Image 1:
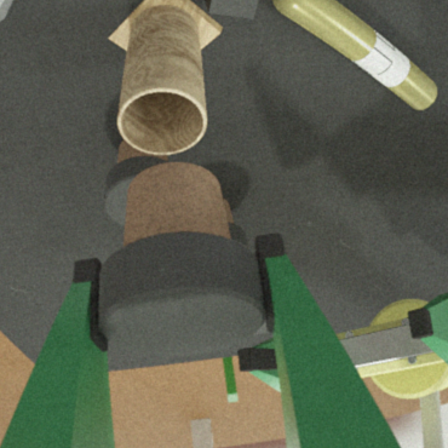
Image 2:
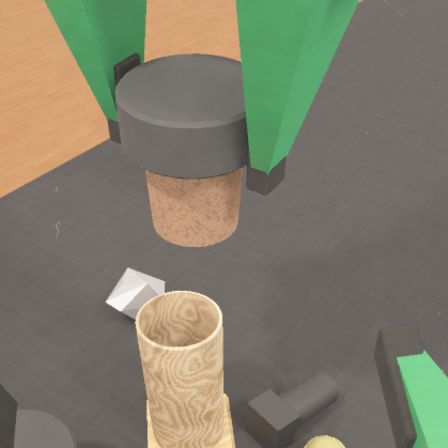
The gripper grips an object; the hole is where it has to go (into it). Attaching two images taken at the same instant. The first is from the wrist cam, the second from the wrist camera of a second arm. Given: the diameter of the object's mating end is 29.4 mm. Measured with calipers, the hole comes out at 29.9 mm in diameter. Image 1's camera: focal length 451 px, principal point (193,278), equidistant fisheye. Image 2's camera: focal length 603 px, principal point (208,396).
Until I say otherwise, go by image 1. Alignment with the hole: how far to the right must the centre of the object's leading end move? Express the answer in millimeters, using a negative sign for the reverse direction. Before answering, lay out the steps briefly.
Leading end at (174,194), hole at (162,124)
Gap along the axis ≈ 39.9 mm
Pushed straight in, it lands at (173,108)
Its miss has a component of 11.1 px to the right
Scale that way ≈ 2.82 px/mm
Offset = 11.1 / 2.82 = 3.9 mm
Final answer: -3.9
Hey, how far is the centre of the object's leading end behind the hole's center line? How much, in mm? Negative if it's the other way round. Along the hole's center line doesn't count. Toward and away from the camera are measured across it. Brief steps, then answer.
Image 1: leading end at (174,194), hole at (162,124)
Image 2: leading end at (195,220), hole at (178,318)
Let g be the gap along the axis, d the offset away from image 1's camera, and s the offset to the right in image 1
s ≈ 3.9 mm
In image 1 it looks 20.5 mm out along the axis: 0.65 g + 0.76 d - 0.01 s = 20.5
In image 2 it looks 30.8 mm out along the axis: 0.74 g - 0.44 d - 0.5 s = 30.8
Solving: g = 40.0 mm, d = -7.2 mm
Final answer: -7.2
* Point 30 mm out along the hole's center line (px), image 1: (161,185)
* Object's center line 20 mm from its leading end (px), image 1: (177,251)
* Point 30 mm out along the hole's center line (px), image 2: (173,251)
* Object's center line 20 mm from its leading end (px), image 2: (193,163)
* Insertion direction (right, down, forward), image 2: [0.03, 0.65, 0.76]
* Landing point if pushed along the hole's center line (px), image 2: (200,313)
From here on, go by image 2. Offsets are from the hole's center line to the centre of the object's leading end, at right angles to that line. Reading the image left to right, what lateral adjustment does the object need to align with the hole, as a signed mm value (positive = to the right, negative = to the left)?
-8.0 mm
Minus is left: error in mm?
8.0 mm
